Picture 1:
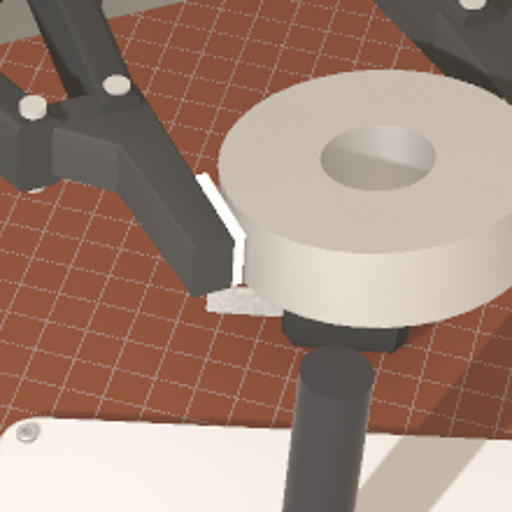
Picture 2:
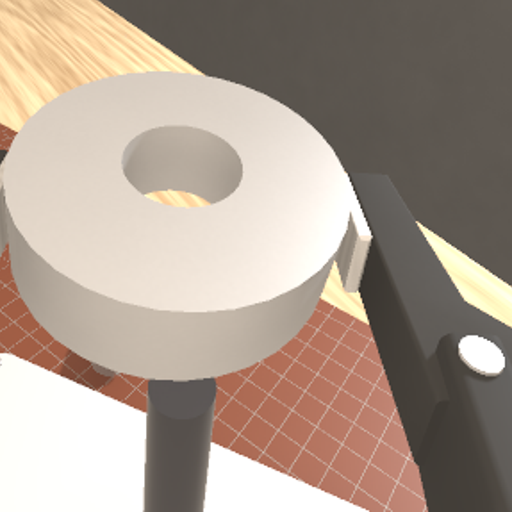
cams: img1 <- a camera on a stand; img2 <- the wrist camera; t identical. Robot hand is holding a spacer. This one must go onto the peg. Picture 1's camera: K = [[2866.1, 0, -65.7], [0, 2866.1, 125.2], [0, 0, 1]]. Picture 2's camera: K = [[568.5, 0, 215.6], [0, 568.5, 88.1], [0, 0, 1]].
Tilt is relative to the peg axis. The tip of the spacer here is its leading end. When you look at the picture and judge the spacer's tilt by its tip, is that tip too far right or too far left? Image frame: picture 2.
The tip is too far left.
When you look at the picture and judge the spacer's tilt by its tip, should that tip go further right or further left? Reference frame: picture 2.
The tip should go further right.
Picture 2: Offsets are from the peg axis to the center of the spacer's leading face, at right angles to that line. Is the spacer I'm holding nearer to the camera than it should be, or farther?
It's farther than it should be.
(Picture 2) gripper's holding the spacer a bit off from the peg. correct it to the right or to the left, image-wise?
to the right
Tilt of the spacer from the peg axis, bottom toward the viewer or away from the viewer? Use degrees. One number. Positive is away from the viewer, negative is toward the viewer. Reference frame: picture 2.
9
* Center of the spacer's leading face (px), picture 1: [380, 231]
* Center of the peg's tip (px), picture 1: [336, 372]
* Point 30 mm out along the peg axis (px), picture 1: [353, 248]
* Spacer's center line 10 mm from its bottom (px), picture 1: [379, 182]
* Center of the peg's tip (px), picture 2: [182, 387]
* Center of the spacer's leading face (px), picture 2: [173, 229]
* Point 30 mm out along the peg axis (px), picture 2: [191, 262]
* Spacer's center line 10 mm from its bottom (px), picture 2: [179, 186]
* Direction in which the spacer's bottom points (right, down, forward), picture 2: [-0.14, 0.83, 0.55]
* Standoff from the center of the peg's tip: 34.9 mm
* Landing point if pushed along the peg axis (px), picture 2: [165, 375]
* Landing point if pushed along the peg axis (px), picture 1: [360, 376]
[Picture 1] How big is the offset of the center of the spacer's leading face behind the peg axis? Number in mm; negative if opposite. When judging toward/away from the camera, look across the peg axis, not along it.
-0.3
